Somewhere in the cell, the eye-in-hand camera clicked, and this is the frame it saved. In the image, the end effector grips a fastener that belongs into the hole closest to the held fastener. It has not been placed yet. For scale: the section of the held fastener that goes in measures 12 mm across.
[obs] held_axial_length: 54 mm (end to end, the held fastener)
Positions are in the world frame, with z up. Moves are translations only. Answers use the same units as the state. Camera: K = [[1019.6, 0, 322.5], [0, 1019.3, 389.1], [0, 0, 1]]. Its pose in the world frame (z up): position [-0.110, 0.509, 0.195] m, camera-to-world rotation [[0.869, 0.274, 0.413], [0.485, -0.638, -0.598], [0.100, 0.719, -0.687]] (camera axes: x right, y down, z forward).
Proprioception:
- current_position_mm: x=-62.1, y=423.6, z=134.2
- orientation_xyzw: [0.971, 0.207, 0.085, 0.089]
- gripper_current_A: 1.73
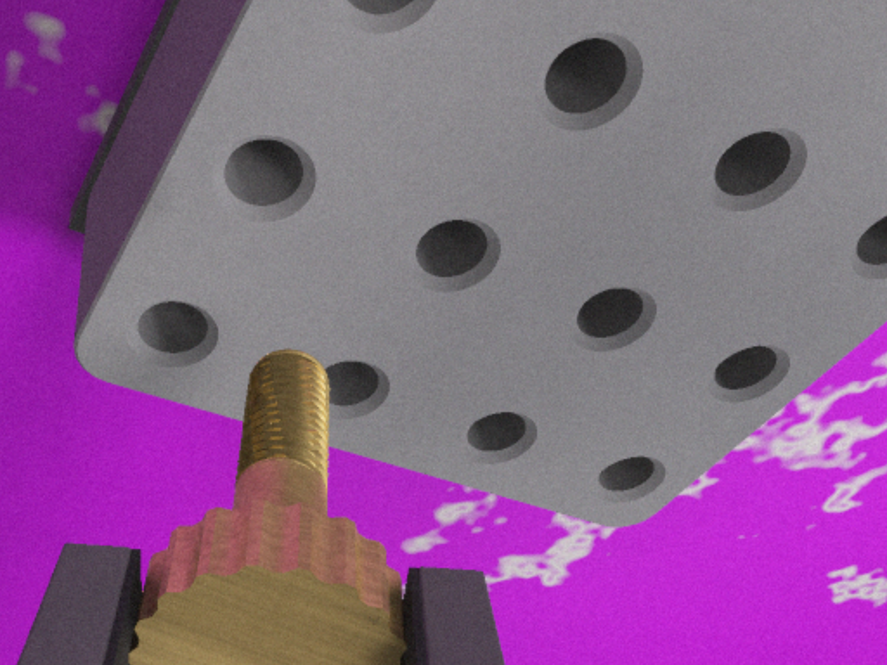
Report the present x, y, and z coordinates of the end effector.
x=-62.1, y=423.6, z=134.2
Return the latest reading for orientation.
[0.971, 0.207, 0.085, 0.089]
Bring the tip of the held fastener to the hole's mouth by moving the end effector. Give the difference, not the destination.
x=-5.3, y=7.6, z=-37.8
